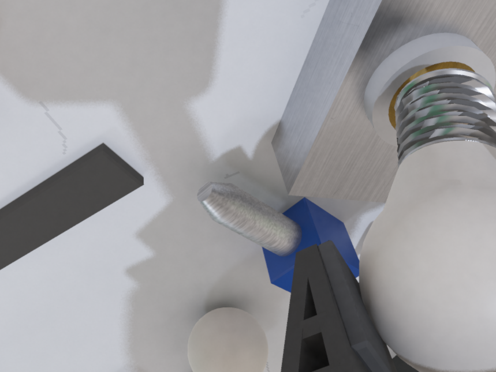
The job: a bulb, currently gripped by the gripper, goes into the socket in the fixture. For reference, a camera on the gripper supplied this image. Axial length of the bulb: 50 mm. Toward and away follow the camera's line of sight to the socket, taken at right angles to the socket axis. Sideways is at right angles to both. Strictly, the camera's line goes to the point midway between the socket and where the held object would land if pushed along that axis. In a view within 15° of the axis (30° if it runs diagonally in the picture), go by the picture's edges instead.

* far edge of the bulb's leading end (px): (460, 125)
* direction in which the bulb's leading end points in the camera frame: [0.18, -0.78, 0.60]
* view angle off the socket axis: 47°
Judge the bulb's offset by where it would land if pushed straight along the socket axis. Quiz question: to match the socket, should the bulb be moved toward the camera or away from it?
Away from it
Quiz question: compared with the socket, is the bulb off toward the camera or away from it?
Toward it
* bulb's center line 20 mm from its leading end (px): (454, 189)
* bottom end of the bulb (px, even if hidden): (443, 100)
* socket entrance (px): (433, 101)
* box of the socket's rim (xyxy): [388, 61, 478, 136]
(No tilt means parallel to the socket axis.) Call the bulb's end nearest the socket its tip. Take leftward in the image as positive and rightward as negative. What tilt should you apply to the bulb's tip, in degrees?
20°
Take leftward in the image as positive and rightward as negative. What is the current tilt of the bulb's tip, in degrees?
-20°
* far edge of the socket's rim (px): (451, 124)
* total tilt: 21°
